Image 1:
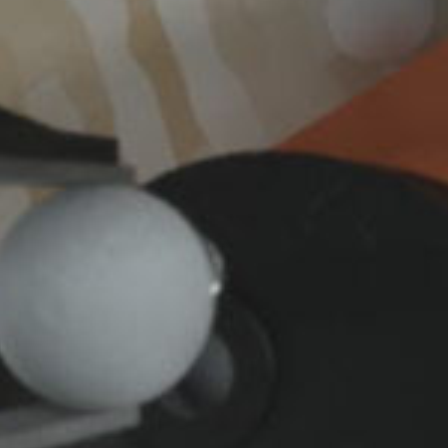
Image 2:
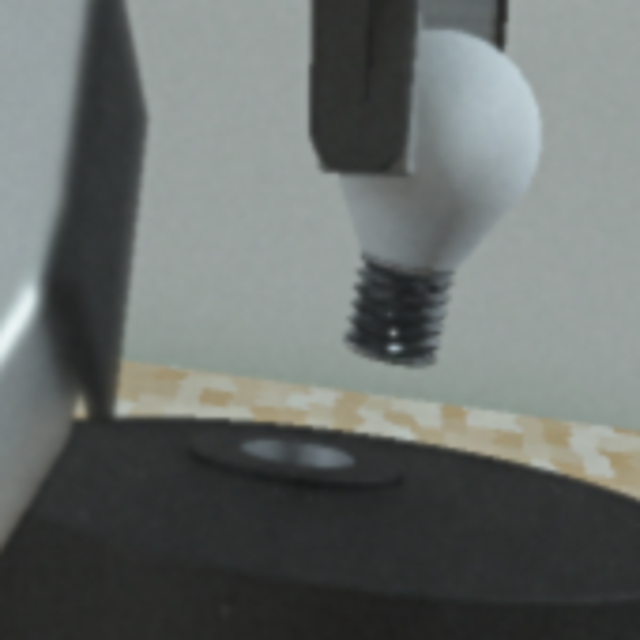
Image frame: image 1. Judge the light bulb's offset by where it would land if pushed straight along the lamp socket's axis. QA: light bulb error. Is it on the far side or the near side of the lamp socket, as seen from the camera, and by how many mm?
Near side, 6.7 mm

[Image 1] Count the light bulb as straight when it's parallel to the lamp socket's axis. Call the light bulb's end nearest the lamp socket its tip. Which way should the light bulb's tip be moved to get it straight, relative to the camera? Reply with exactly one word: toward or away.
toward

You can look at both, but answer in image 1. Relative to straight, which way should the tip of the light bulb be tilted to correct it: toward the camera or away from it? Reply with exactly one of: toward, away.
toward

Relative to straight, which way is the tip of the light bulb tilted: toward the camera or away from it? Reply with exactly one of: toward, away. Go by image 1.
away

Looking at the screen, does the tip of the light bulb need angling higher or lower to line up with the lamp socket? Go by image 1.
Lower

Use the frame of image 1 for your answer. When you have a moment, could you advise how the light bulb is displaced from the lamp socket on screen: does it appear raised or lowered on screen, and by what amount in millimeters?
Raised, 13.0 mm

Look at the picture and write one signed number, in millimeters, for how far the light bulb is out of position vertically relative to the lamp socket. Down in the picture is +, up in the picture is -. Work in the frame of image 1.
-13.0 mm

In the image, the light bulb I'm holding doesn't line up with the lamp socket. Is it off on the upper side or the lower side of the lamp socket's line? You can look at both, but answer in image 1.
upper
